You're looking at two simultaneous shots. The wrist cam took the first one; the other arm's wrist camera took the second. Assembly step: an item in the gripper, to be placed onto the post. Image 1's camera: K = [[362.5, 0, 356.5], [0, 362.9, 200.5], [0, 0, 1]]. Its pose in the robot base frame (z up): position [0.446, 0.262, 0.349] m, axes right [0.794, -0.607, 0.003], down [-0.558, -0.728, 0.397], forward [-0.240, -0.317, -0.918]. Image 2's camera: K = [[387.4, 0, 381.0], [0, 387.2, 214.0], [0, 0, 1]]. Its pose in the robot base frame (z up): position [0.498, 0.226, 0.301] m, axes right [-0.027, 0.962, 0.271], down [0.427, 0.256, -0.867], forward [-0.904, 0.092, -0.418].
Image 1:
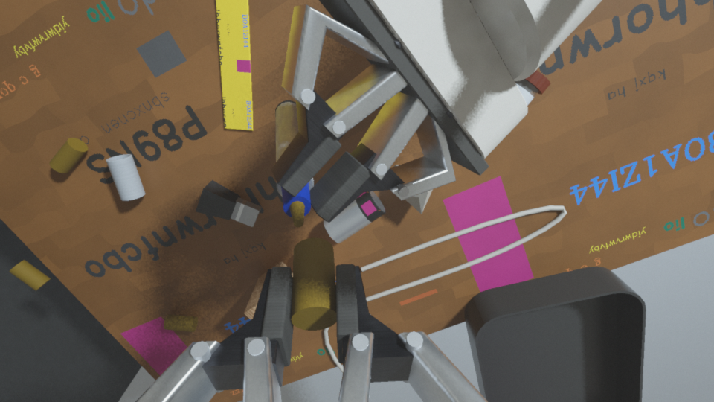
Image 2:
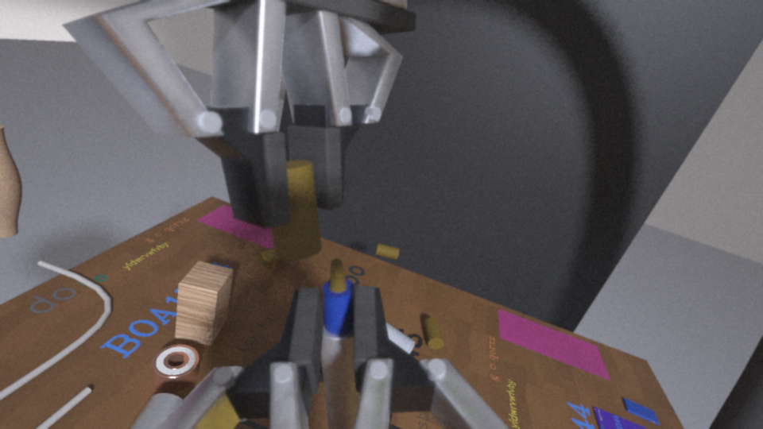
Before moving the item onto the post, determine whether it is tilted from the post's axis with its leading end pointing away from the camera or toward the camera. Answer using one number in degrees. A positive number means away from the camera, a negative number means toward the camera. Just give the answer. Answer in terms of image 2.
-9

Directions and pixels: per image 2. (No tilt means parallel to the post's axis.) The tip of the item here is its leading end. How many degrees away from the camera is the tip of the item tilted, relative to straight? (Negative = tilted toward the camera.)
-9°

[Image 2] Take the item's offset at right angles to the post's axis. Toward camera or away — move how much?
6.7 mm toward the camera.

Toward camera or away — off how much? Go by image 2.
6.7 mm away from the camera.

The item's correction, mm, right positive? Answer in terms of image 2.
11.6 mm

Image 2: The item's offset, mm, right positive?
-11.6 mm
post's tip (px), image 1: (298, 223)
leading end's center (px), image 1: (313, 250)
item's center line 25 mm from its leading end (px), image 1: (314, 309)
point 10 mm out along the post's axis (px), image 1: (300, 242)
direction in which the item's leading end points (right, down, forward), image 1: [-0.10, -0.69, 0.72]
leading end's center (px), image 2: (298, 251)
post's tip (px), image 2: (336, 261)
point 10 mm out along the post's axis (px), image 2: (334, 234)
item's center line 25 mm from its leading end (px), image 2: (288, 175)
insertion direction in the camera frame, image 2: [0.00, 0.90, 0.44]
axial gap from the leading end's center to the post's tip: 1.3 mm
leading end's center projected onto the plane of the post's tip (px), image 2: (299, 254)
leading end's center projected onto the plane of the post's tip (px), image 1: (313, 248)
